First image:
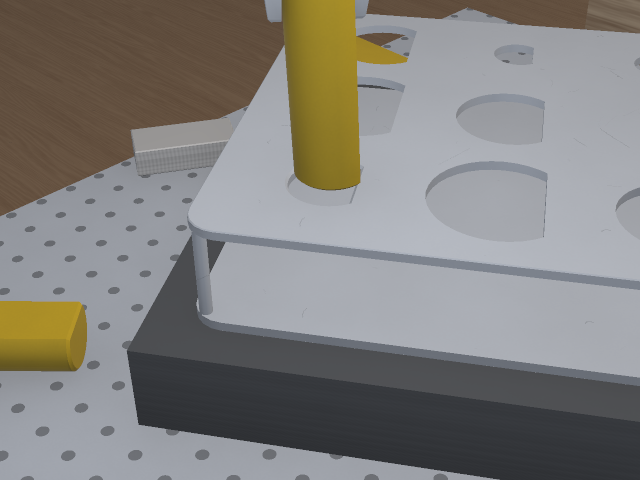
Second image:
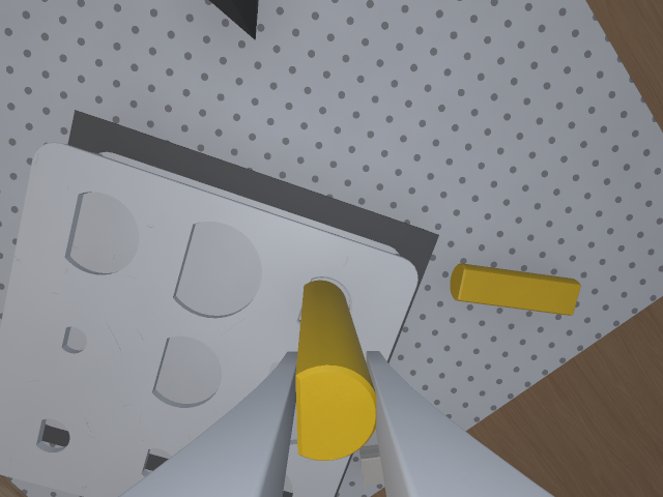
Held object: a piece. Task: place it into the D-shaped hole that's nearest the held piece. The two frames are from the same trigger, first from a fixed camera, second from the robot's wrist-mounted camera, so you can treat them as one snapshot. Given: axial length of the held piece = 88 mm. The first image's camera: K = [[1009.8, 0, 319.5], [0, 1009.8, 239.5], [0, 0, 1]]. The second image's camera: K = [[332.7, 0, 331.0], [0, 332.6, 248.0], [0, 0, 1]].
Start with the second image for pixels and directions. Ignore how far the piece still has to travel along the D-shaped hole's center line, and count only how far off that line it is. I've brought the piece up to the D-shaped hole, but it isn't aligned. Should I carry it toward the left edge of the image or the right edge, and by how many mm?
The right edge, 1 mm

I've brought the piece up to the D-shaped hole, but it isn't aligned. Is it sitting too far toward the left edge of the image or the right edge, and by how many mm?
The left edge, 1 mm

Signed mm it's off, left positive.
1 mm

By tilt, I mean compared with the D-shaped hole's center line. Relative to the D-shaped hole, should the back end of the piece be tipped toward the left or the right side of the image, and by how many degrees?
Toward the left side, 2 degrees

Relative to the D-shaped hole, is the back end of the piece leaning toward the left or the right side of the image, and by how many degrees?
Toward the right side, 2 degrees

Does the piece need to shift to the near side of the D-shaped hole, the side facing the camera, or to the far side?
far

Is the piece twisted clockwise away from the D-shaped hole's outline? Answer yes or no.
No

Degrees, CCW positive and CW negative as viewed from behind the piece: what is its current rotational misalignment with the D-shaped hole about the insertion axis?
19°
